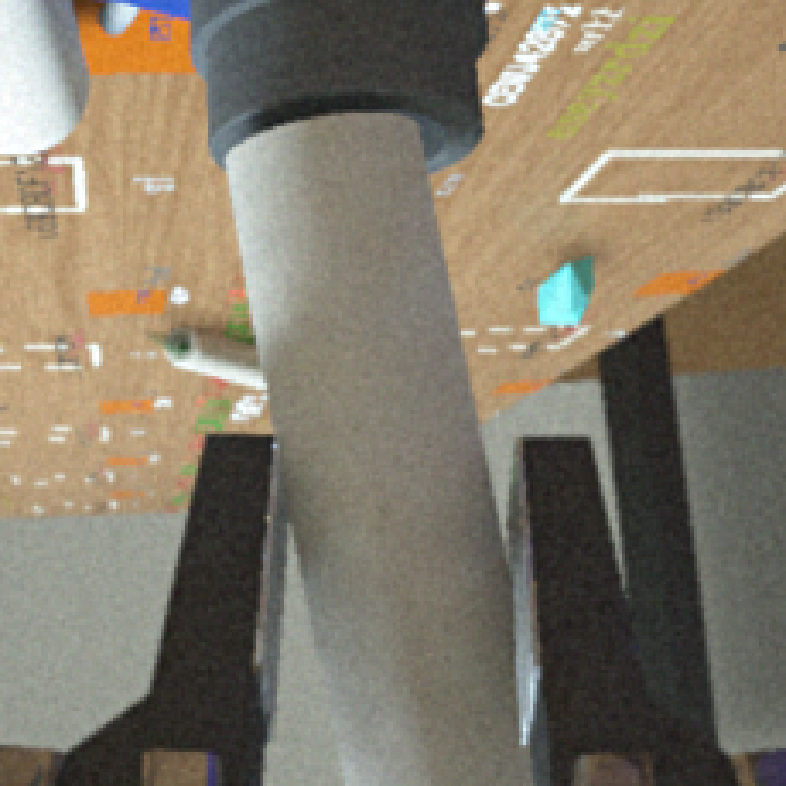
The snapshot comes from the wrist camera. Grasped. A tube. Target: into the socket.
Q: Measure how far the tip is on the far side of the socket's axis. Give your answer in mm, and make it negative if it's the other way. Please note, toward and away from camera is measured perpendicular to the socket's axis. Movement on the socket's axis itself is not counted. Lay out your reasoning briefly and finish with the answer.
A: Tip at (322, 146), socket at (347, 147)
Gap along the axis ≈ 2.7 mm
Pushed straight in, it lands at (321, 125)
Its miss has a component of 23.3 px to the near side
Scale that way ≈ 3.0 px/mm
Offset = 23.3 / 3.0 = 7.8 mm
Answer: -7.8
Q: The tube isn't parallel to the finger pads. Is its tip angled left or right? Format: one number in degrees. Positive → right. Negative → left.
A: -12
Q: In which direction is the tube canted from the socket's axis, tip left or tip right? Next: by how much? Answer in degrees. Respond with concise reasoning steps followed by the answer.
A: Tip at (322, 146)
50 mm back along its center line: (404, 569)
If it were straight, that would be at (358, 576)
The difference has a component of 47.0 px right
At about 9.04 px/mm, that's 47.0 / 9.04 = 5.2 mm
Its rear end leans asin(5.2 / 50) = 6° that way, so its tip points left
Answer: left, 6°
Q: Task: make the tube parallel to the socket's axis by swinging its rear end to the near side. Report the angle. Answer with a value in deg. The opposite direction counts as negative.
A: 4
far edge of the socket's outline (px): (349, 180)
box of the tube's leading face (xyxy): [226, 112, 418, 177]
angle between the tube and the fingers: 41°
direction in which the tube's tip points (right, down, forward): [-0.20, -0.96, 0.21]
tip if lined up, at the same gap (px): (349, 167)
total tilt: 7°
